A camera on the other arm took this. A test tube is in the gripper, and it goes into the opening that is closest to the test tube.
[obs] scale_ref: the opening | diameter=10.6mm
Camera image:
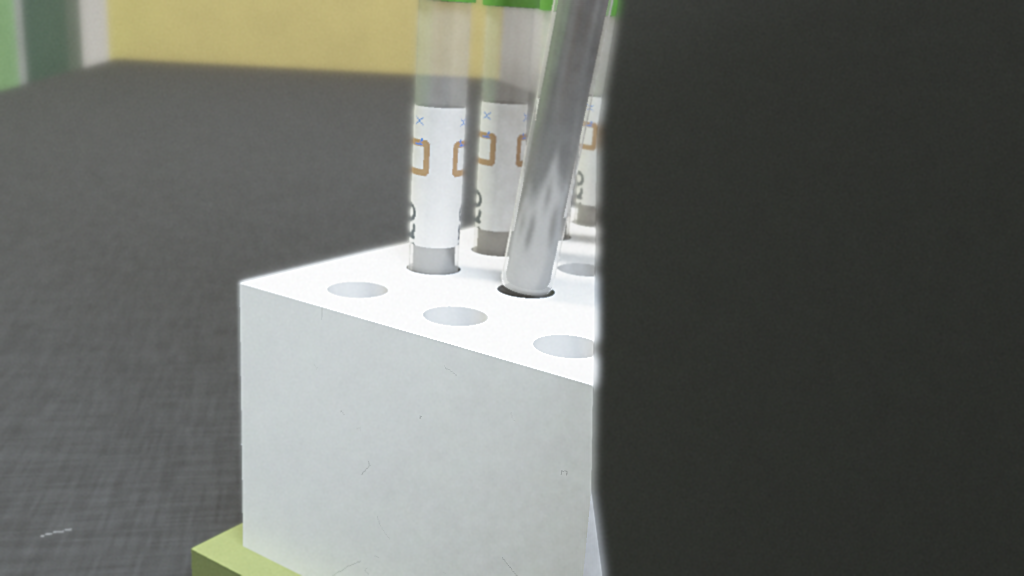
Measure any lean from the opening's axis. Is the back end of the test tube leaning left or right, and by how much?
Right, 7°
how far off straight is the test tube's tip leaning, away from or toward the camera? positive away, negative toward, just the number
+3°
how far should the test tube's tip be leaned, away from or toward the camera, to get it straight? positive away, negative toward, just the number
-3°
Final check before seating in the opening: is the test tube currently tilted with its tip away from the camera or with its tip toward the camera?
It is tilted with its tip 3° away from the camera.
